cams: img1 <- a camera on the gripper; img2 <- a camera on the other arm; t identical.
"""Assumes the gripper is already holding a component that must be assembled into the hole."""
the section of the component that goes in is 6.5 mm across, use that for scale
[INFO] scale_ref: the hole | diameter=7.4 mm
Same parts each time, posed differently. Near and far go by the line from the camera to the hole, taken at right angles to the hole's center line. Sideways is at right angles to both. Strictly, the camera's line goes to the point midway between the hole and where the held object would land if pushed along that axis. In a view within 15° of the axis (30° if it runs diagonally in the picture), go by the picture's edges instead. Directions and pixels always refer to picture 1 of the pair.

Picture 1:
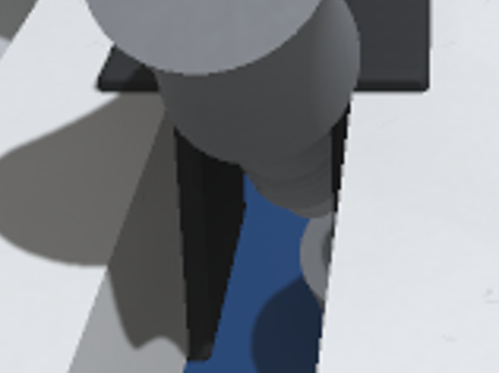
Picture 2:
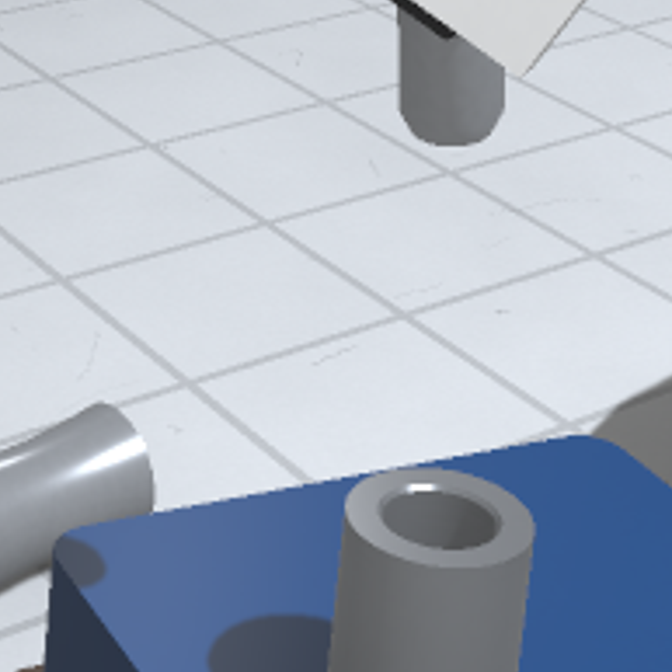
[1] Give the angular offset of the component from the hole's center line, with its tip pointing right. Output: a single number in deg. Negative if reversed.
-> -0.1
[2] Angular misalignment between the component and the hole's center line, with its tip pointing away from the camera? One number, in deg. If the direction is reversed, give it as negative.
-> +9.8
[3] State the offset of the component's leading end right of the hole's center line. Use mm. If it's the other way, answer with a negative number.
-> -1.0
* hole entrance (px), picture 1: (354, 248)
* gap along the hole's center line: 26.1 mm

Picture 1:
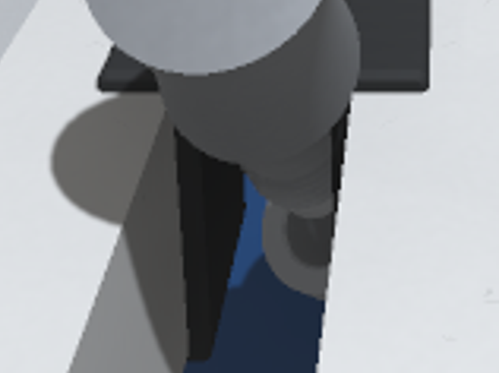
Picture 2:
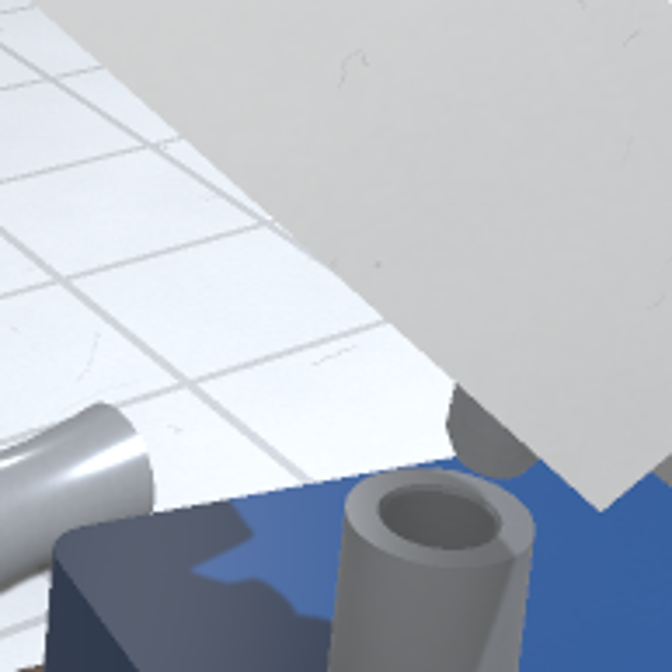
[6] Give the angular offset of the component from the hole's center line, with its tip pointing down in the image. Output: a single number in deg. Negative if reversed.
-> +6.4
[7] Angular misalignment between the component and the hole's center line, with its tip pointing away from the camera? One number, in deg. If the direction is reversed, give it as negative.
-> +11.5
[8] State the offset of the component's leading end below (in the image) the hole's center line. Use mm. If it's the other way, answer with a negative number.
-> -2.8
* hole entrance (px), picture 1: (321, 224)
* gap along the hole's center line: 4.6 mm

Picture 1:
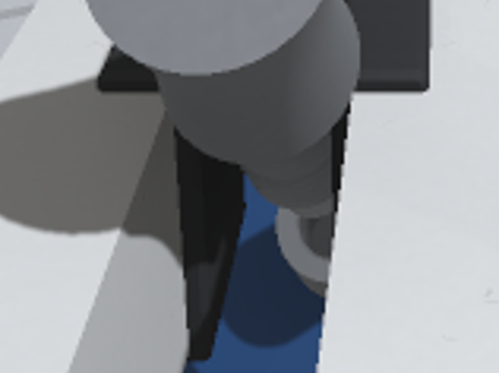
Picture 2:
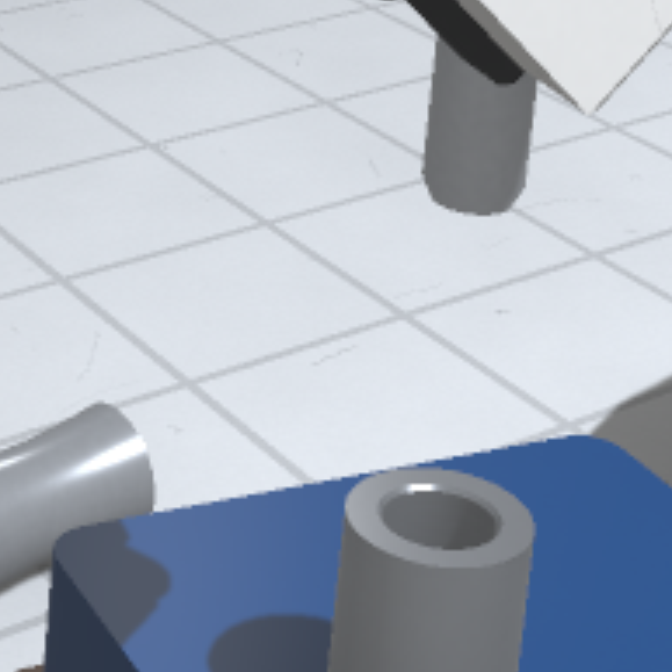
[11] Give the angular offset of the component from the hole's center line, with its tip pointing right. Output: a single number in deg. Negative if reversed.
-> 0.0
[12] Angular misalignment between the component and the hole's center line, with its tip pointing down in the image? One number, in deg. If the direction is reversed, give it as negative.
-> 0.0
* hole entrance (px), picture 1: (332, 220)
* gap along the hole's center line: 21.4 mm
